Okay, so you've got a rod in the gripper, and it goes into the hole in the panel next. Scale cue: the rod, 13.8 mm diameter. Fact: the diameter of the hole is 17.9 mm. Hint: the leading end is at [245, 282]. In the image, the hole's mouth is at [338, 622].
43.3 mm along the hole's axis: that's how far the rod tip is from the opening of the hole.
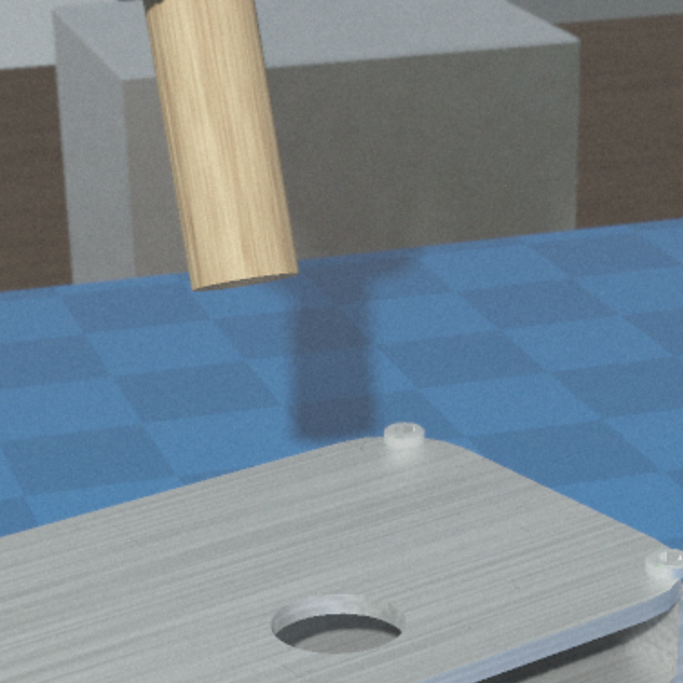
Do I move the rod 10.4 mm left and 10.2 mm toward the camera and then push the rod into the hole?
Not yet. That move goes the wrong way. Swing the rod's rear end 8° right and 21° toward the camera, pivoting on its leading end. Move the rod 10.4 mm right and 10.2 mm toward the camera. Then guide it straight in.
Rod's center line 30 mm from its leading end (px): [205, 41]
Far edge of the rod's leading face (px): [249, 285]
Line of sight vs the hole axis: 64°
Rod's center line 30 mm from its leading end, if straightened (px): [235, 40]
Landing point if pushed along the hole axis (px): [259, 592]
